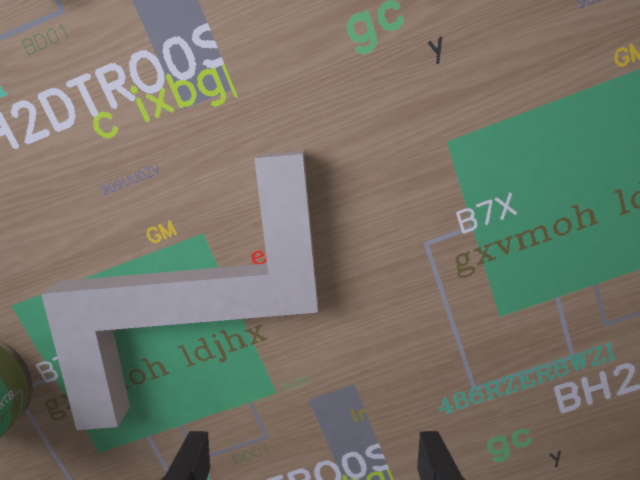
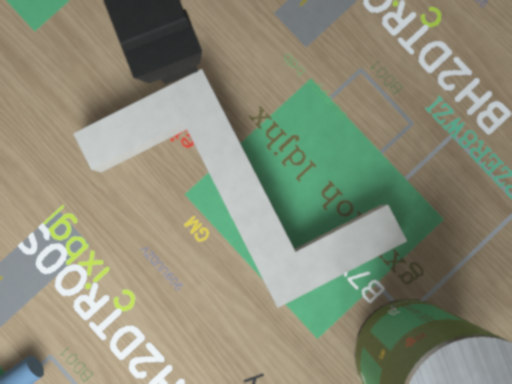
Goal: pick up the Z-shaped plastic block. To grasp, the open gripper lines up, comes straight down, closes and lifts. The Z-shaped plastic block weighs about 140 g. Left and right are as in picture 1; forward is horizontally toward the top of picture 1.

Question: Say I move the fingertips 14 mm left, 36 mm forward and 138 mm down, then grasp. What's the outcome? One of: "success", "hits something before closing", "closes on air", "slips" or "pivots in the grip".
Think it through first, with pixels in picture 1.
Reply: Open fingertips: (232, 233) and (347, 233)
Their height above the table: 11 mm
Way in: clear.
The fingers overlap it by 10 mm from their tips.
Width at the pads: 26 mm
Once gripped, the pads press on it about 5° from head-on.
Weight: about 140 g
Center of mass: (185, 296), 74 mm horizontally from the middle of where it's gripped
The pads can hold that.
Answer: success

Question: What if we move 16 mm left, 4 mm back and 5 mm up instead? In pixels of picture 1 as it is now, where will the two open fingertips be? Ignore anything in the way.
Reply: (154, 471) and (368, 471)

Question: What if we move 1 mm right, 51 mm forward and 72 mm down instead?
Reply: (238, 237) and (392, 237)

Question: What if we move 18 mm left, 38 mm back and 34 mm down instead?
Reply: (188, 472) and (352, 472)

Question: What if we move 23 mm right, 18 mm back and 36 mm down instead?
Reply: (288, 426) and (454, 426)

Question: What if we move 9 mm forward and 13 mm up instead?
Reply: (198, 453) and (429, 453)

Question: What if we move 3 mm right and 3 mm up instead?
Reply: (215, 456) and (428, 456)
